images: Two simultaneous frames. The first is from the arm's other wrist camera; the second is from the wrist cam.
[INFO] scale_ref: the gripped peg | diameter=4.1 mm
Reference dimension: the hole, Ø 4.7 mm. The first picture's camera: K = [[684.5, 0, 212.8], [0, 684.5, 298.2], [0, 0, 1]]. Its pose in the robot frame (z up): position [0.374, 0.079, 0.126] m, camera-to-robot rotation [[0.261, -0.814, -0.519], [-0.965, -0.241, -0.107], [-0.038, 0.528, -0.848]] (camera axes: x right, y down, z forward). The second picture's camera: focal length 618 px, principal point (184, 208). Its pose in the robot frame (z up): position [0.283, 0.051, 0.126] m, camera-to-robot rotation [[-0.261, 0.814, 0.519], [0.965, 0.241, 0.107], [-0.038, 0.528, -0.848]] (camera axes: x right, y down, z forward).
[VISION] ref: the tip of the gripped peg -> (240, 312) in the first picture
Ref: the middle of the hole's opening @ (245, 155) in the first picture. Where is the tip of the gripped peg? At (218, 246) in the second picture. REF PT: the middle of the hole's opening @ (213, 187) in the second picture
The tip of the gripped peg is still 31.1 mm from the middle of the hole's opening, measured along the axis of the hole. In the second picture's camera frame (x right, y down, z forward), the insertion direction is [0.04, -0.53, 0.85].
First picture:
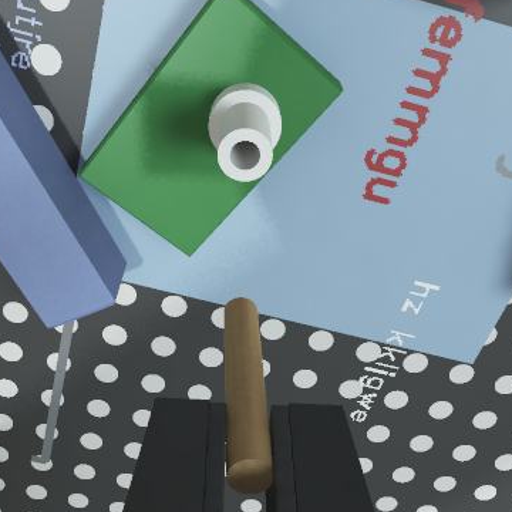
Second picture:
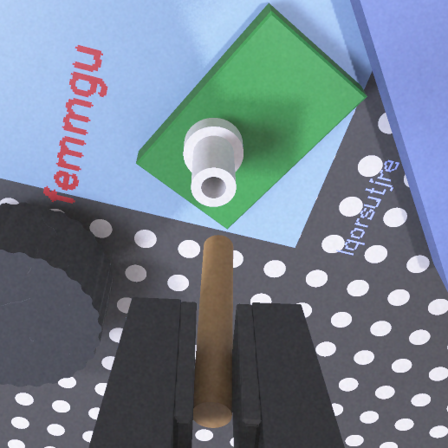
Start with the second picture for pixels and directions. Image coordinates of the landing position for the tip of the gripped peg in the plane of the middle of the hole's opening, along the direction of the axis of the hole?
(216, 147)
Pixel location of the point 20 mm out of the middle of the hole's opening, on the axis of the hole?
(213, 249)
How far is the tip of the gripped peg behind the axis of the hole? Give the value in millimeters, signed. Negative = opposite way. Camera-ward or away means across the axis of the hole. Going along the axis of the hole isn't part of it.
-8.5
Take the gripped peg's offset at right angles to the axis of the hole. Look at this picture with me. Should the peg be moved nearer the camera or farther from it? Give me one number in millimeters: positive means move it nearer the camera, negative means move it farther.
-8.5 mm
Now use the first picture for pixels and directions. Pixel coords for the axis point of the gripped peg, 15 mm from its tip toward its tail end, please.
(245, 386)
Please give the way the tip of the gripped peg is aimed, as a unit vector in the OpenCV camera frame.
[0.00, -0.49, 0.87]
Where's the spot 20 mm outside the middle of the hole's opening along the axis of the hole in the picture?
(245, 210)
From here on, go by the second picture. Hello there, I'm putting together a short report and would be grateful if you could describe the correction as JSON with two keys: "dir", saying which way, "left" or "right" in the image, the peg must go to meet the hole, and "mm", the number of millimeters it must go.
{"dir": "left", "mm": 0.7}
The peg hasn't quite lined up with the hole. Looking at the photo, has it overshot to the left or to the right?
It has overshot to the right.
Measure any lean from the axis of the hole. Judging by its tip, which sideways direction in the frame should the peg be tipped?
Left
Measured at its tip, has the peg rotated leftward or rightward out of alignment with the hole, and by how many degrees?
Rightward, 2.0°
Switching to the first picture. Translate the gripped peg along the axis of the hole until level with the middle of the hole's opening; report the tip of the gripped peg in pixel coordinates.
(241, 206)
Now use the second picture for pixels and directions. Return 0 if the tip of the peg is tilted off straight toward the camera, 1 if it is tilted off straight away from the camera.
0
